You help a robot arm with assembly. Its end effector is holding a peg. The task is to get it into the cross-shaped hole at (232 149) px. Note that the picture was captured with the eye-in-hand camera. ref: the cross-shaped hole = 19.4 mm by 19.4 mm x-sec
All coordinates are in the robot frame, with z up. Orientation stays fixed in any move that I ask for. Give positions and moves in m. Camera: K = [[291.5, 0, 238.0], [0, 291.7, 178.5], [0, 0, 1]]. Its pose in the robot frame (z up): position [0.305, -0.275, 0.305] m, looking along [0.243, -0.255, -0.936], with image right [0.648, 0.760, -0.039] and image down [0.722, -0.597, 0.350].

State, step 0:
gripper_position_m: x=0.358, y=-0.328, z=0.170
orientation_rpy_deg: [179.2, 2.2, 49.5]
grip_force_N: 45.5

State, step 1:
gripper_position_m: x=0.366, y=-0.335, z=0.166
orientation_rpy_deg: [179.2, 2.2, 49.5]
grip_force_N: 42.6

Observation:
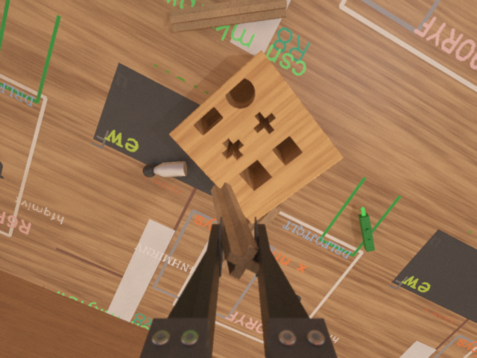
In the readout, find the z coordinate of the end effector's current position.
0.166
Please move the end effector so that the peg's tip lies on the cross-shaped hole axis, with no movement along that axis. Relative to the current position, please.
x=-0.016, y=0.022, z=0.000
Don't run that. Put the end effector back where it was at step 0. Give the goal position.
x=0.358, y=-0.328, z=0.170
